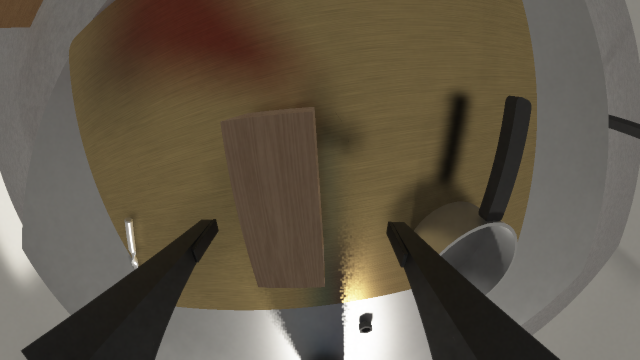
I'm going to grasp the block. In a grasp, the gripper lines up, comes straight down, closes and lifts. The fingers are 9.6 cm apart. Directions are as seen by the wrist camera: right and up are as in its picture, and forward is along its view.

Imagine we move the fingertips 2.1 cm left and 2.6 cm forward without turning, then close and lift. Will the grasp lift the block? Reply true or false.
false

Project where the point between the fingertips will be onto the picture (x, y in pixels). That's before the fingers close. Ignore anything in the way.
(272, 219)

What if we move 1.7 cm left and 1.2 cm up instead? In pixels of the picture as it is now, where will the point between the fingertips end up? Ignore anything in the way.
(268, 206)

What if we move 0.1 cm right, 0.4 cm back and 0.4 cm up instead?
(302, 222)

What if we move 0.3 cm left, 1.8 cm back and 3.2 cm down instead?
(293, 295)

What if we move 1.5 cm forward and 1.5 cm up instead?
(301, 198)
